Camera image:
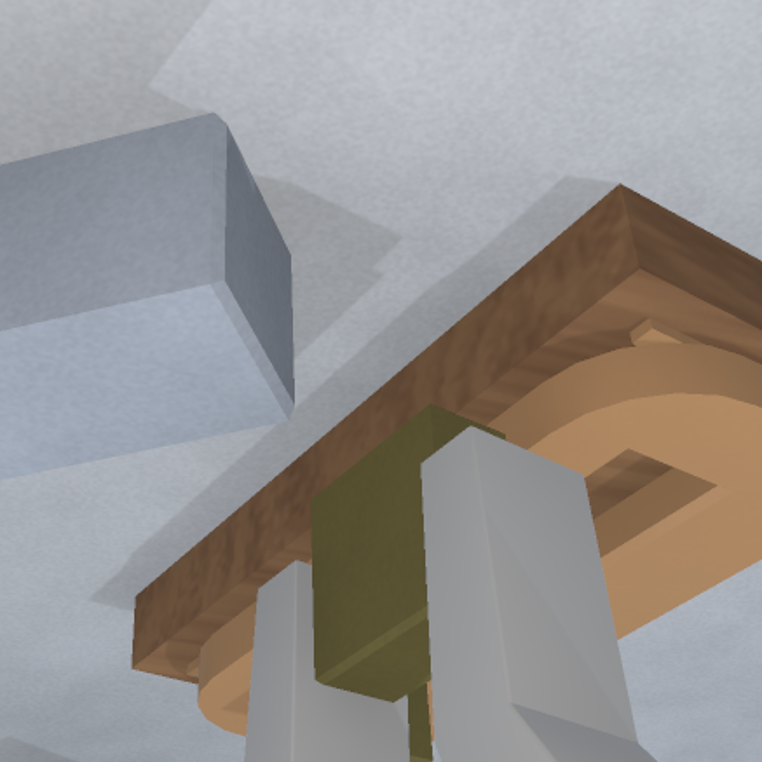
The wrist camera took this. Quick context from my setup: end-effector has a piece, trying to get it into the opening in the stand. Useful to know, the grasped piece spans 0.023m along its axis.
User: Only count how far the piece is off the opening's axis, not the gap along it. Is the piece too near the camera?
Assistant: Yes
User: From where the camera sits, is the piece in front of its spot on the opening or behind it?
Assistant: in front
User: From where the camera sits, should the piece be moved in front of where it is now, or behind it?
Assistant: behind
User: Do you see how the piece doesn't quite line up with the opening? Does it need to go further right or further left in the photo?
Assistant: It needs to go further right.
